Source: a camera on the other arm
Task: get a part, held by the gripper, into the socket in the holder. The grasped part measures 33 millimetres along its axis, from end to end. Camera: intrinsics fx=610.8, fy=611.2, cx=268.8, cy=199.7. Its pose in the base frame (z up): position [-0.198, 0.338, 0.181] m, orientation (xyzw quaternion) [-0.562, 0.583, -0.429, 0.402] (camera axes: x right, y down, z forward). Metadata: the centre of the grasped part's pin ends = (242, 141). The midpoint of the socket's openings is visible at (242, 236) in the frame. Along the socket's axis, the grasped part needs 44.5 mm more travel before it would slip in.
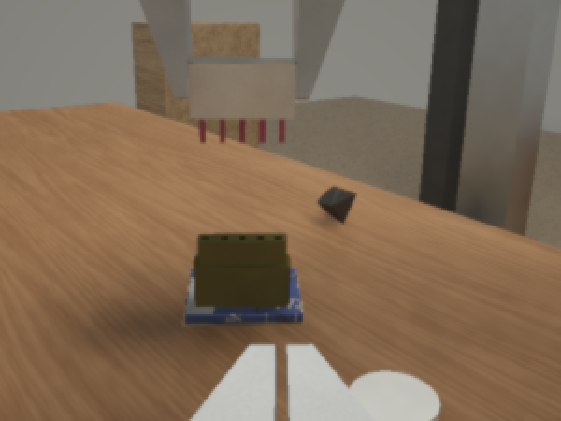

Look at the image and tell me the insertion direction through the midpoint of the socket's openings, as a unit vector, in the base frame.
[0.15, 0.00, -0.99]

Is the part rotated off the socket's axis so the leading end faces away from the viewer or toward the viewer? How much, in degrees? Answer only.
0 degrees

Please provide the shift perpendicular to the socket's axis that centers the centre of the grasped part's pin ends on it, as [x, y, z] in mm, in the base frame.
[0.0, 0.0, 0.0]

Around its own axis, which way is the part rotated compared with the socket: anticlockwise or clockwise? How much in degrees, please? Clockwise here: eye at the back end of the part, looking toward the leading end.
0 degrees

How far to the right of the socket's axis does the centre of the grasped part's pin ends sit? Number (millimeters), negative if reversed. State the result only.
0

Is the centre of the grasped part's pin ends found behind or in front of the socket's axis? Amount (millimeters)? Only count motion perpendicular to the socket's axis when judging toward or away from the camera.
0 mm

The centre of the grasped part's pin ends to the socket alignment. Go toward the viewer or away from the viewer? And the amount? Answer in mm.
0 mm

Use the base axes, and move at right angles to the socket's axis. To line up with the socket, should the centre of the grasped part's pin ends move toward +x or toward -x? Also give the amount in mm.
0 mm

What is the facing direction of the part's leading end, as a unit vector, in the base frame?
[0.14, 0.00, -0.99]

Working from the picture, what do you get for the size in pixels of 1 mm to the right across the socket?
2.3

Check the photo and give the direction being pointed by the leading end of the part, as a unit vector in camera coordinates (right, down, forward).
[-0.02, 0.90, 0.44]

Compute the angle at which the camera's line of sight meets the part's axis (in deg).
69 degrees

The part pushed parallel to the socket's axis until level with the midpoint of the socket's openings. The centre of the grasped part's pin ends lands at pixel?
(242, 236)
